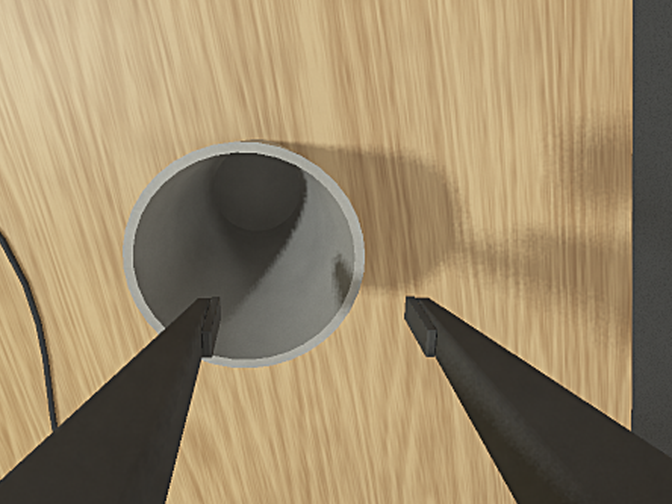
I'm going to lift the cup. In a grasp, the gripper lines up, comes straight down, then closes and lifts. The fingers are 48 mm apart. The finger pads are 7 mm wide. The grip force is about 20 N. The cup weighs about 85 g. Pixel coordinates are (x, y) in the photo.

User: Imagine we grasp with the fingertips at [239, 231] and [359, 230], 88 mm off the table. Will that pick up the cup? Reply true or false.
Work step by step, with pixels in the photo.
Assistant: Way in: clear.
The fingers overlap it by 23 mm from their tips.
Width at the pads: 4 mm
Once gripped, the pads press on it head-on.
Weight: about 85 g
Center of mass: [252, 213], 39 mm horizontally from the middle of where it's gripped
The pads can hold that.
Answer: true
